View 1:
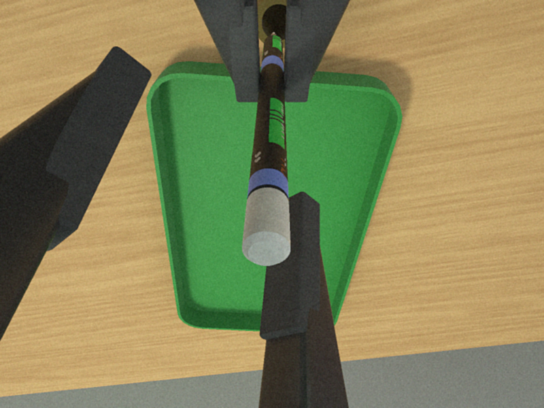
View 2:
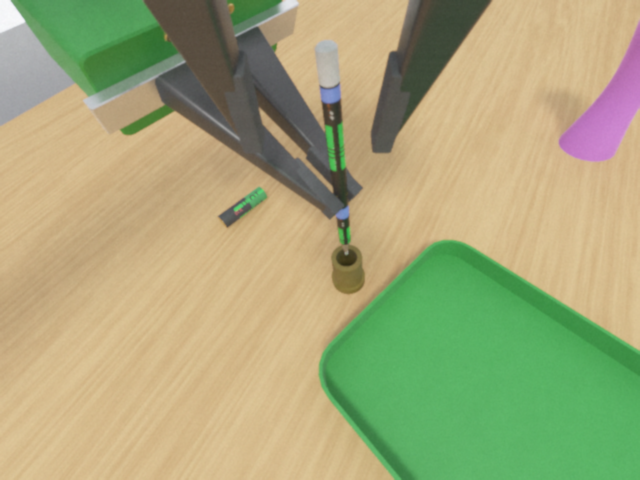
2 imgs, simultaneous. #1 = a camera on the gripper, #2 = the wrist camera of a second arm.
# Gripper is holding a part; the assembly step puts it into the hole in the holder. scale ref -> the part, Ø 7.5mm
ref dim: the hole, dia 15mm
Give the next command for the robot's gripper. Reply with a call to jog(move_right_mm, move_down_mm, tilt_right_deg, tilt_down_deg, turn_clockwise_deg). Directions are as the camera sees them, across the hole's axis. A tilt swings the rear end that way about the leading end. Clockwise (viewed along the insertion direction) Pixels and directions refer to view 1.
jog(2.2, -2.3, 0, 0, 0)
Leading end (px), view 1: [273, 33]
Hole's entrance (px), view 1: [278, 22]
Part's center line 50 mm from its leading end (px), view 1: [272, 73]
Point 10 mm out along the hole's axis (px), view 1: [278, 28]
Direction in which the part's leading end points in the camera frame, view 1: [0.01, -0.63, 0.78]
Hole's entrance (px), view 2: [346, 257]
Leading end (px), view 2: [346, 254]
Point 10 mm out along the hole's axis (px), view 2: [345, 249]
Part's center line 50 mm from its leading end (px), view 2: [341, 206]
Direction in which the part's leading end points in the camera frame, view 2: [0.13, 0.57, 0.81]
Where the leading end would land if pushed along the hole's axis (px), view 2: [347, 261]
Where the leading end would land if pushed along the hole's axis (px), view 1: [273, 28]
